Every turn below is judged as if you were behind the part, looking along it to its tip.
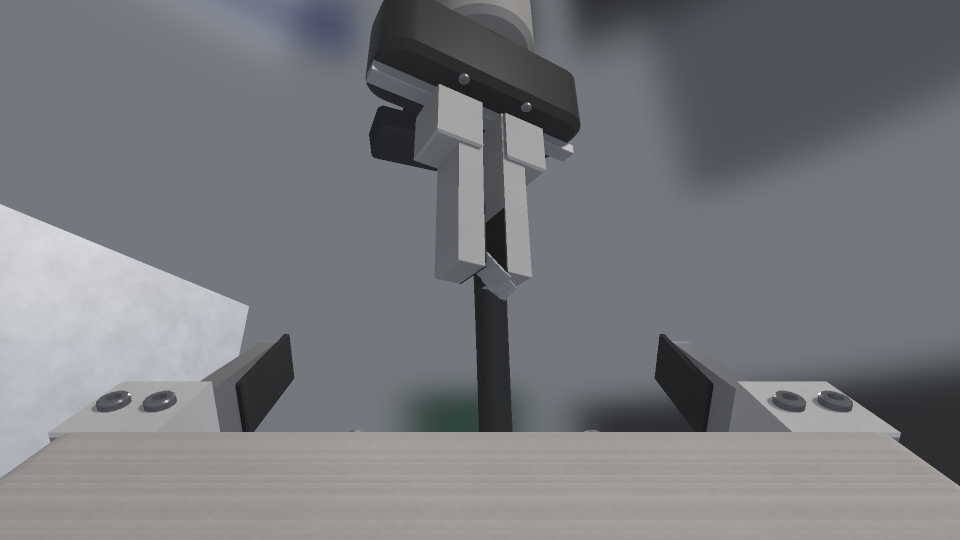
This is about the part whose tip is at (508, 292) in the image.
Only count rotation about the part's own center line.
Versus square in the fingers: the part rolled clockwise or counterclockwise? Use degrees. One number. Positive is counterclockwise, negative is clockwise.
23
